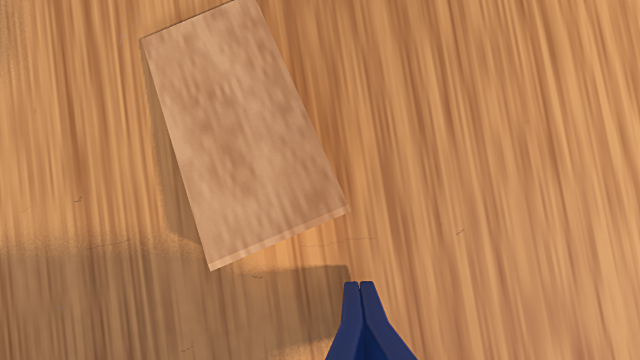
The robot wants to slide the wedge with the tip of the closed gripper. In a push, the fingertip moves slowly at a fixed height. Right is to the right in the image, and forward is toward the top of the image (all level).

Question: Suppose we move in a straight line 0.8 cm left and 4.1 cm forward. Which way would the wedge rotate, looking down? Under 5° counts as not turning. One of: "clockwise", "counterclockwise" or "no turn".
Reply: counterclockwise

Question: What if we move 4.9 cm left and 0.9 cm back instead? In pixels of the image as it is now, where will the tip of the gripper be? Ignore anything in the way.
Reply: (208, 337)

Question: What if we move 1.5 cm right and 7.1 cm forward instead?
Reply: (400, 97)

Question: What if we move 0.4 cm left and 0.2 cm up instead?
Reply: (346, 312)
